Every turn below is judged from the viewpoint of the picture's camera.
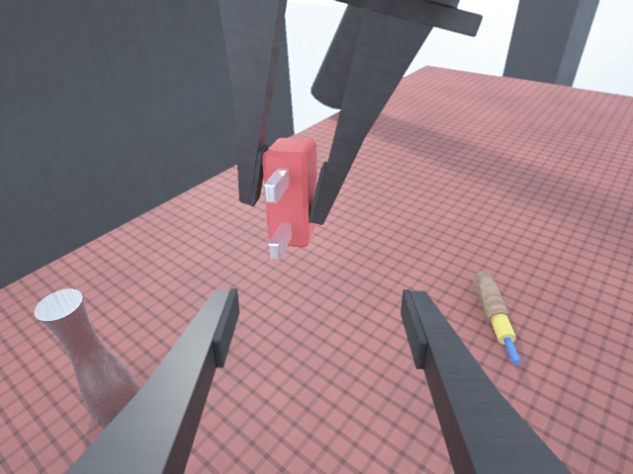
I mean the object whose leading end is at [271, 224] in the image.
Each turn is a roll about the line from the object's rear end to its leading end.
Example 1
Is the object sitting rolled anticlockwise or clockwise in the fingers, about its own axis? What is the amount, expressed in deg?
14° anticlockwise
